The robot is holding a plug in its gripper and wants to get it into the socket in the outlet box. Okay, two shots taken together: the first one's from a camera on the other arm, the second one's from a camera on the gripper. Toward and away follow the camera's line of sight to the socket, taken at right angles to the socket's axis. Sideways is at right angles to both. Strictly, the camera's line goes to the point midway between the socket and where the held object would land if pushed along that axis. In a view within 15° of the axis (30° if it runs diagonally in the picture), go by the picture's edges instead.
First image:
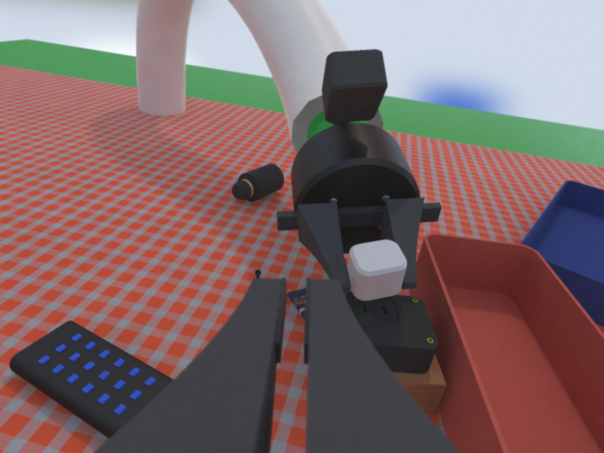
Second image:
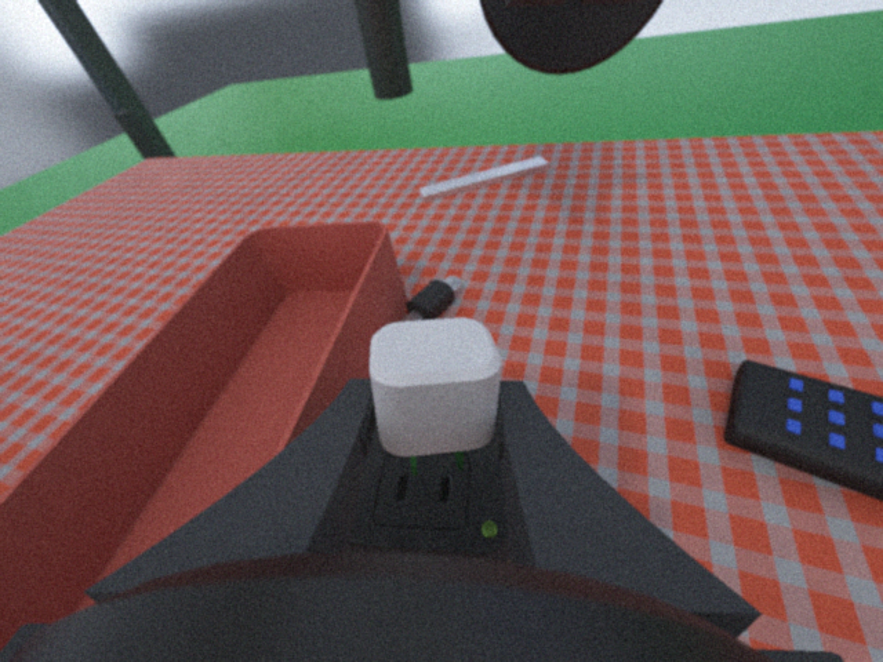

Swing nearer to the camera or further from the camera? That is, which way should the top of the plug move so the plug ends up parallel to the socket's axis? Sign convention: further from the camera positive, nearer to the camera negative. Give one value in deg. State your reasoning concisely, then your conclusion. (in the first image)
If it were straight, the plug would be seen about 52° from end-on
It's seen about 37° from end-on
Its top leans 52 - 37 = 15° nearer to the camera, so its tip points further from the camera
=> 15
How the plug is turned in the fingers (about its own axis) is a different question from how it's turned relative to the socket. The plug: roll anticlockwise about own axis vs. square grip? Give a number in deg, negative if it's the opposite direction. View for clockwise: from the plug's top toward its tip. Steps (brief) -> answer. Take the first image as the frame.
Across its tip, its midline runs from (359, 304) to (381, 299)
Square in the fingers, that would run from (358, 302) to (381, 301)
So it's rolled about 9° anticlockwise
=> 9
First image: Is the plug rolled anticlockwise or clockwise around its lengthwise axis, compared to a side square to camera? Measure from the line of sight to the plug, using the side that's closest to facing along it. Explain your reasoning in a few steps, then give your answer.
Across its tip, its midline runs from (359, 304) to (381, 299)
Square to the camera, that would run from (358, 299) to (382, 304)
So it's rolled about 27° anticlockwise
=> Anticlockwise
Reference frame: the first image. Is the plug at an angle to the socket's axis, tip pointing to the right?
Yes
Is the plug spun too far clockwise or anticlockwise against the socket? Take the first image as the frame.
anticlockwise
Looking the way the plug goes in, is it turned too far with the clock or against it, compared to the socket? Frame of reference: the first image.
Against it
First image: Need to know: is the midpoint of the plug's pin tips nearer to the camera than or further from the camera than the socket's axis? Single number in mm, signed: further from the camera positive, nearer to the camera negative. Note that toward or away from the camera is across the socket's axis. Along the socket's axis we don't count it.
-4.8
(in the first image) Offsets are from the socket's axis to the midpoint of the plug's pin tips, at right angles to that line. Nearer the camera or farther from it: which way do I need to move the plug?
Farther from it.
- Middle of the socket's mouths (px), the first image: (374, 308)
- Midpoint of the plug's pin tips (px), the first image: (370, 301)
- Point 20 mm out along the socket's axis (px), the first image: (381, 283)
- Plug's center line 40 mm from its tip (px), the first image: (377, 257)
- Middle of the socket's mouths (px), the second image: (422, 487)
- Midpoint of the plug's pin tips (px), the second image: (436, 464)
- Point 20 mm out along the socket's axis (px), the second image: (408, 456)
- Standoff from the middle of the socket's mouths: 8.1 mm
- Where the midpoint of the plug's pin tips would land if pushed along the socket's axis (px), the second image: (440, 476)
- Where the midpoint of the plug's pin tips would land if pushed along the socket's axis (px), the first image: (367, 312)
